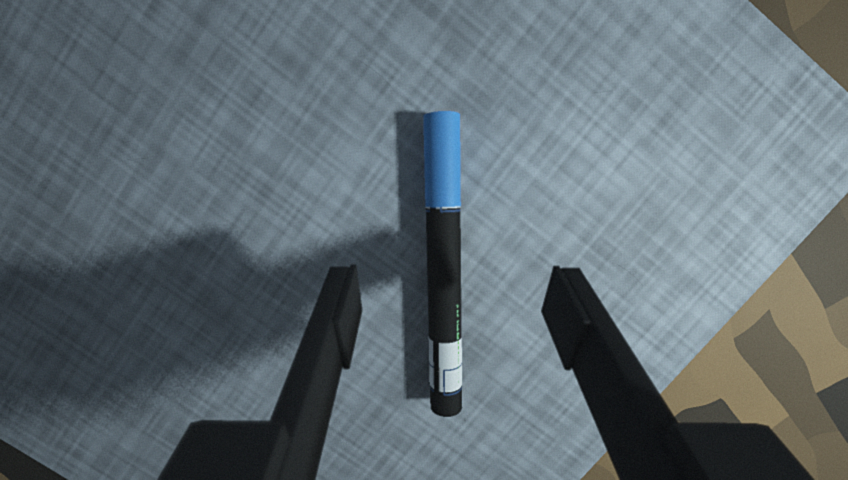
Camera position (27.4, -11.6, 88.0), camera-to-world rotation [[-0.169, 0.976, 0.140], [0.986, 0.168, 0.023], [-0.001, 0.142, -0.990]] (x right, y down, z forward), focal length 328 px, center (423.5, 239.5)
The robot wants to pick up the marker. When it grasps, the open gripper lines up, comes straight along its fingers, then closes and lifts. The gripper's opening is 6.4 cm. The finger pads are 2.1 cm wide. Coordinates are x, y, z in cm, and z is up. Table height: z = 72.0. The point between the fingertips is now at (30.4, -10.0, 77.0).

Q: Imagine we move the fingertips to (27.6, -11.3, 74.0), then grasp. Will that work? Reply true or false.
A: false

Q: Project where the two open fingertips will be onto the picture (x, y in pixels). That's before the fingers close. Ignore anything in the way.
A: (354, 198) and (506, 198)
